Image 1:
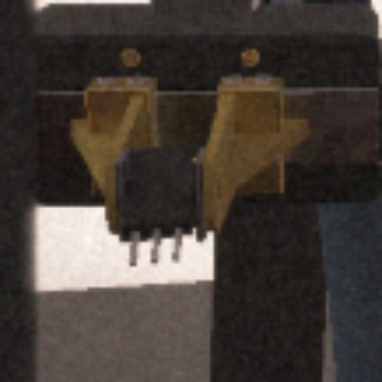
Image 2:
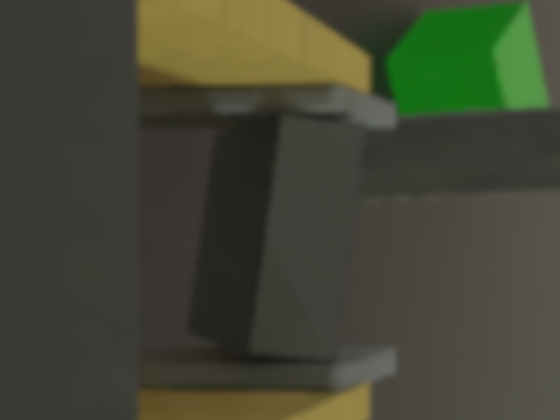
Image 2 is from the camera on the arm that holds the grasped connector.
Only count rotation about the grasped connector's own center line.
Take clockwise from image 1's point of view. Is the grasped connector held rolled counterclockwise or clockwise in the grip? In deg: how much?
Counterclockwise, 8°
